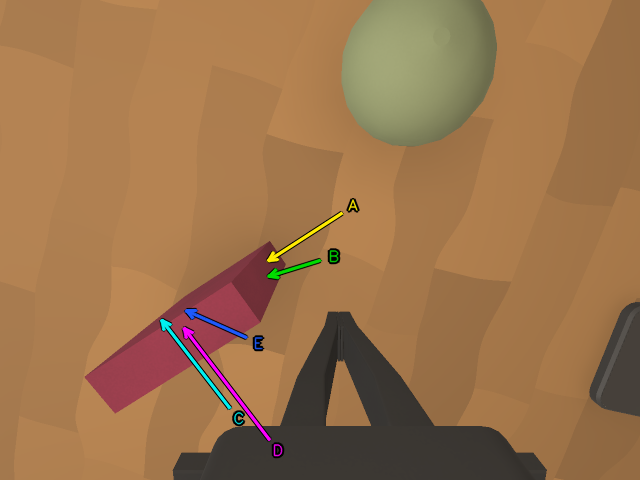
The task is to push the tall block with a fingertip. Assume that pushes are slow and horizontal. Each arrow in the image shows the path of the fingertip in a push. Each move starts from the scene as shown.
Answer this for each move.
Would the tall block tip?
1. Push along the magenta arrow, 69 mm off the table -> Yes.
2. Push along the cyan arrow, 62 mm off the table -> Yes.
